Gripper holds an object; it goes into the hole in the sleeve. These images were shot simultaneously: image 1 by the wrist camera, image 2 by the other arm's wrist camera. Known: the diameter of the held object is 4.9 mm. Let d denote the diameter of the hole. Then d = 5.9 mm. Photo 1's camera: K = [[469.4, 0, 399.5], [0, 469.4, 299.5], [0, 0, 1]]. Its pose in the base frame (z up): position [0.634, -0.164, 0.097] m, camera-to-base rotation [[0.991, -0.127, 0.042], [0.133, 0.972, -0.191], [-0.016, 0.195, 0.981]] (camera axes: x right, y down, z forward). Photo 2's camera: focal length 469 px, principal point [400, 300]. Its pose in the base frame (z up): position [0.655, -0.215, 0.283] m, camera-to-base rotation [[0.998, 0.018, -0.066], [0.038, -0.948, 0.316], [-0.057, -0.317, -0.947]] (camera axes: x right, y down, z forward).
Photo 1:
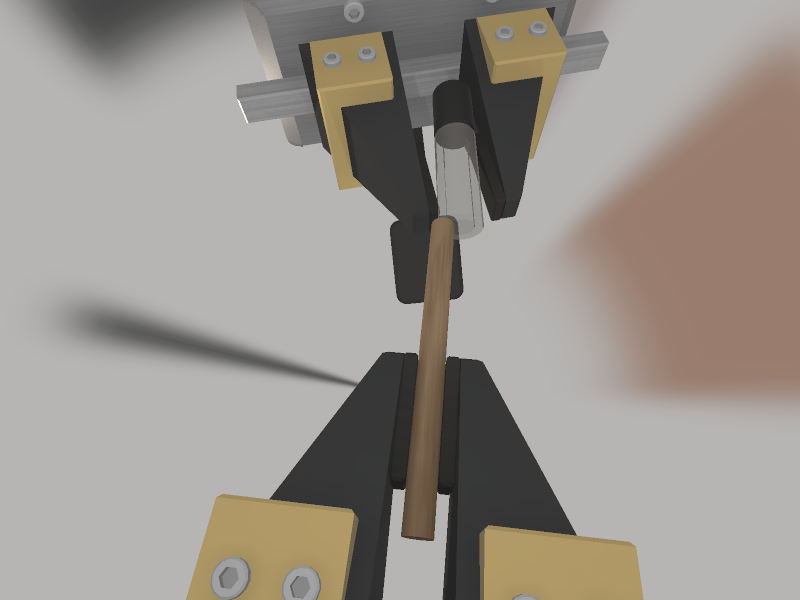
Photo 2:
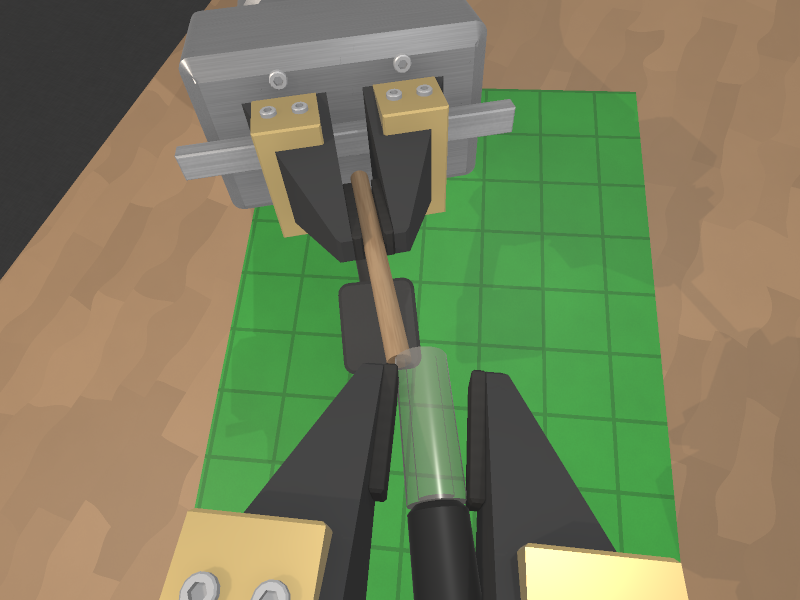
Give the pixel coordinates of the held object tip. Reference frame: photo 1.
[443, 225]
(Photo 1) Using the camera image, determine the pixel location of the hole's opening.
[461, 227]
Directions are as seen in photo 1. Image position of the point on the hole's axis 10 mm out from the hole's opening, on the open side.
[464, 267]
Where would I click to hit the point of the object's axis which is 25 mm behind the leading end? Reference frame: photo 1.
[434, 327]
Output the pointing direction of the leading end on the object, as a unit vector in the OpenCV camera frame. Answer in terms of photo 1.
[0.11, -0.85, 0.52]
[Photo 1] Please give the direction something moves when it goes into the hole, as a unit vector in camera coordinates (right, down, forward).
[0.00, -0.90, 0.44]
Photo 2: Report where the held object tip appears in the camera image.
[399, 361]
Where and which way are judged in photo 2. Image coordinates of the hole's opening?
[420, 358]
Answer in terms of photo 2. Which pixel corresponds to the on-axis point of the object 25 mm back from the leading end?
[379, 269]
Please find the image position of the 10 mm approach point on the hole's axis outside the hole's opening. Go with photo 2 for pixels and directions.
[415, 314]
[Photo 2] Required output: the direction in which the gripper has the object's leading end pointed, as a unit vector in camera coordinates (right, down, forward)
[0.18, 0.76, -0.63]
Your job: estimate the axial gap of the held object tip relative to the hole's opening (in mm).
1
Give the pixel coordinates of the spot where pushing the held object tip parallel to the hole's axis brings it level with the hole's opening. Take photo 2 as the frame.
[399, 364]
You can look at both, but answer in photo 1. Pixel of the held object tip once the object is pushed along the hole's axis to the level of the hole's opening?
[442, 222]
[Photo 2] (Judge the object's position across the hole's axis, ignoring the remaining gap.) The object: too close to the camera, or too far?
Too far
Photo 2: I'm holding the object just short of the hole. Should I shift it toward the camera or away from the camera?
I should shift it toward the camera.
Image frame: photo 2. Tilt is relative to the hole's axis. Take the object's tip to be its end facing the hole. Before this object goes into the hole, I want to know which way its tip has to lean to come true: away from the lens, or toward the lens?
Away from the lens
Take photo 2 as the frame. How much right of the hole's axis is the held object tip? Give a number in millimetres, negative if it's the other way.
-4
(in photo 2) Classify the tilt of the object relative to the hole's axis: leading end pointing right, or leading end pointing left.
Right
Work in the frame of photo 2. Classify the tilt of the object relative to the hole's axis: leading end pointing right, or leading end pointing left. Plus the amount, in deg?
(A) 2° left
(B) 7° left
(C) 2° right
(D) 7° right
D
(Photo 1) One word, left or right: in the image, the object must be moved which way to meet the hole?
right
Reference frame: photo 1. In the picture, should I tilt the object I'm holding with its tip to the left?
Yes
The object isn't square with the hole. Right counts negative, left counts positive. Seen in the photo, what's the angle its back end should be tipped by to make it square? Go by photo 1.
-6°
